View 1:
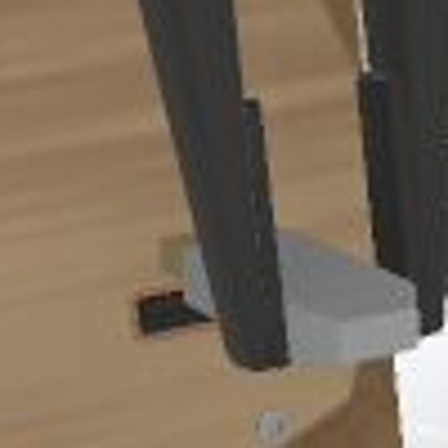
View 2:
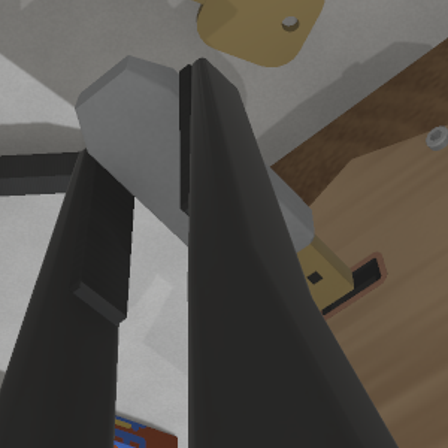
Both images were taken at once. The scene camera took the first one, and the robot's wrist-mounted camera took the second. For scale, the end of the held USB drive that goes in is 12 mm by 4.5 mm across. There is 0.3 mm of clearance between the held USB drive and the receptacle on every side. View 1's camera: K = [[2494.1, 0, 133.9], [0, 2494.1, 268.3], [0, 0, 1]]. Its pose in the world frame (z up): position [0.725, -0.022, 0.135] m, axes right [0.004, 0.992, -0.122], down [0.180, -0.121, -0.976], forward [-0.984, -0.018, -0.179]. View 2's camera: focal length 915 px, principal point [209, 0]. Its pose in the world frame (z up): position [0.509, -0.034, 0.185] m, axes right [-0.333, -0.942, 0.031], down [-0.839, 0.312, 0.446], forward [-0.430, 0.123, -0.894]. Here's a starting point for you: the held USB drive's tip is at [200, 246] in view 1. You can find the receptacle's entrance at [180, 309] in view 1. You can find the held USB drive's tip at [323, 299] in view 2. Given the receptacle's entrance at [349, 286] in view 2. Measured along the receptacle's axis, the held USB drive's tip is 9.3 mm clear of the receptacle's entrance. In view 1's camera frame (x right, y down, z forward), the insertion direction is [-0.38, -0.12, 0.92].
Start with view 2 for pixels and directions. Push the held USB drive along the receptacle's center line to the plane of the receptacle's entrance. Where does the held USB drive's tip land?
[359, 330]
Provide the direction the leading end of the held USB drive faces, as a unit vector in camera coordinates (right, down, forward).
[0.66, 0.70, 0.27]
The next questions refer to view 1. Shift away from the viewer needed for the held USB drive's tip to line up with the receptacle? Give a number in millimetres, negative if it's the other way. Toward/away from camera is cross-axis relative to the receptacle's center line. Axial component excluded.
4.3
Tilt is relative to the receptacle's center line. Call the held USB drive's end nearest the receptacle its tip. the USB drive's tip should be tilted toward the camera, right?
no
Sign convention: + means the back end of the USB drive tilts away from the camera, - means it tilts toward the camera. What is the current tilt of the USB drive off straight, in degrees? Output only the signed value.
+1.8
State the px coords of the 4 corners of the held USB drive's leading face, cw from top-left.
[157, 237], [240, 222], [243, 254], [160, 270]
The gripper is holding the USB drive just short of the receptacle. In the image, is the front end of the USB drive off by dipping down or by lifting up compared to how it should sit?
up
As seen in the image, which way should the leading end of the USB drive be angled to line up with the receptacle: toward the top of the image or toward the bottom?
bottom
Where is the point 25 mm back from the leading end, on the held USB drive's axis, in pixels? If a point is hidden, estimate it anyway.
[282, 287]
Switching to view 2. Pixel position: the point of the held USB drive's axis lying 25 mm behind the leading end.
[219, 197]
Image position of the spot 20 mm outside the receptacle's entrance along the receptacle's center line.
[274, 219]
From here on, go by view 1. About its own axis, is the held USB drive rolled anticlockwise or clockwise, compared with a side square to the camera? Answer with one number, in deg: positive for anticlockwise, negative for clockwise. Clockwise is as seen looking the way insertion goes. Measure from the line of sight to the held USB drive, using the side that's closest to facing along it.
34.4
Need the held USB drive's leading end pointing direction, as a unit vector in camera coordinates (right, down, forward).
[-0.38, -0.21, 0.90]
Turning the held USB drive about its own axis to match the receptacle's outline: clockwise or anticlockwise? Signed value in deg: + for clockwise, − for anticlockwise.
0.0
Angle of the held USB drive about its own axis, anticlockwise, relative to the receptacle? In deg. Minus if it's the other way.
0.0
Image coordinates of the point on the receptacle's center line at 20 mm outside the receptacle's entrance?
[242, 330]
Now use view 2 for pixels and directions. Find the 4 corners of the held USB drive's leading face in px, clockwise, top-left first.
[292, 308], [352, 270], [355, 289], [294, 328]
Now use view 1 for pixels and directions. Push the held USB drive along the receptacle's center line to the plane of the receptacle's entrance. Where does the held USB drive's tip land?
[172, 238]
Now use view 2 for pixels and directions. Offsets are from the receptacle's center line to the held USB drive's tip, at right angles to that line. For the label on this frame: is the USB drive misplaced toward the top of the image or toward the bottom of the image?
Bottom
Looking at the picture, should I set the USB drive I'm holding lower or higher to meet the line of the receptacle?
higher
